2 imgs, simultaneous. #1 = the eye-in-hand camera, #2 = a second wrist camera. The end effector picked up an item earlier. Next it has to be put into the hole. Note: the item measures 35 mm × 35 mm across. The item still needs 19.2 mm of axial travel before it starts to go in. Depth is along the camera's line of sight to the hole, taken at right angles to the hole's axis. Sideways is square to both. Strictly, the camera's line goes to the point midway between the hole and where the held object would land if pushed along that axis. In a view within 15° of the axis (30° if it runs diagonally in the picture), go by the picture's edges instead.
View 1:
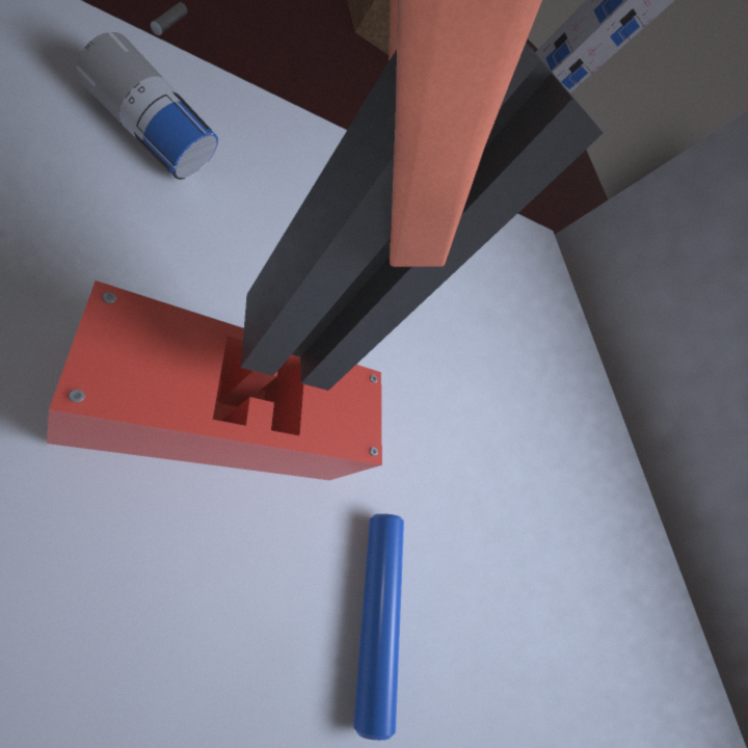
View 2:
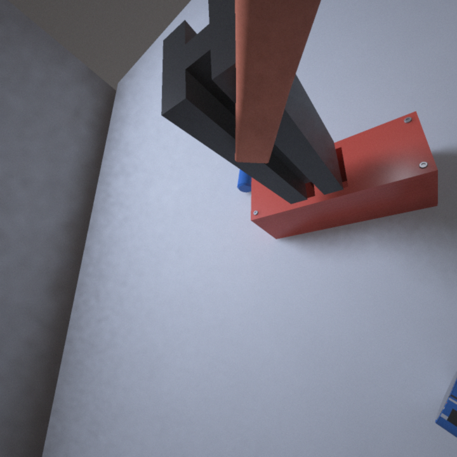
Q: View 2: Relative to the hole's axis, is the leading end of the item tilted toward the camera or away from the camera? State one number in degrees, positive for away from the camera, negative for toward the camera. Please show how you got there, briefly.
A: If it were straight, the item would be seen about 40° from end-on
It's seen about 30° from end-on
Its back end leans 40 - 30 = 10° toward the camera, so its leading end points away from the camera
Final answer: 10

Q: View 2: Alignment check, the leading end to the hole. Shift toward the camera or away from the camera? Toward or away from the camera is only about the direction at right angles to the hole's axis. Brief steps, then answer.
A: View 2: leading end at (311, 173), hole at (319, 174)
View 1: leading end at (287, 342), hole at (263, 386)
Let g be the gap along the axis, d the offset away from view 2's camera, and s the offset to the right in view 2
s ≈ -4.3 mm
In view 2 it looks 3.1 mm out along the axis: 0.62 g + 0.78 d + 0.01 s = 3.1
In view 1 it looks 17.7 mm out along the axis: 0.5 g - 0.43 d - 0.75 s = 17.7
Solving: g = 19.3 mm, d = -11.3 mm
Final answer: away
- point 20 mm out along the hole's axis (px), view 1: (285, 369)
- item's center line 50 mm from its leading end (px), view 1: (358, 254)
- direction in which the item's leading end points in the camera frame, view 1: [-0.58, 0.51, 0.64]
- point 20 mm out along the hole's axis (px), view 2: (310, 159)
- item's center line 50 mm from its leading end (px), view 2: (280, 139)
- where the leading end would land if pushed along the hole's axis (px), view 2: (321, 187)
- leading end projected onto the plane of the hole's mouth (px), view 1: (267, 360)

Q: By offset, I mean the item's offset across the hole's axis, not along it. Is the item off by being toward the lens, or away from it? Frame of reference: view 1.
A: Away from the lens, 9.7 mm.

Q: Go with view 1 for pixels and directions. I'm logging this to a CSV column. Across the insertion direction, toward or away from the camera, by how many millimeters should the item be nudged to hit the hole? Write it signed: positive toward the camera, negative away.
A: 9.7
